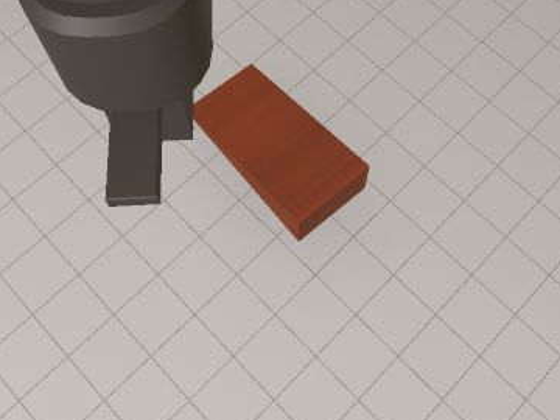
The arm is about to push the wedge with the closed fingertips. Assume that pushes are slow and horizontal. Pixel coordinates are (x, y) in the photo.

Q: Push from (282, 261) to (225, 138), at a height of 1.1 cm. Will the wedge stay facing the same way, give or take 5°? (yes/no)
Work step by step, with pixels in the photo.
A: In the photo, it goes mostly up.
The center of mass is at (288, 158).
The push's line passes left of the center of mass.
Pushing up, left of the center of mass, turns it clockwise.
Answer: no
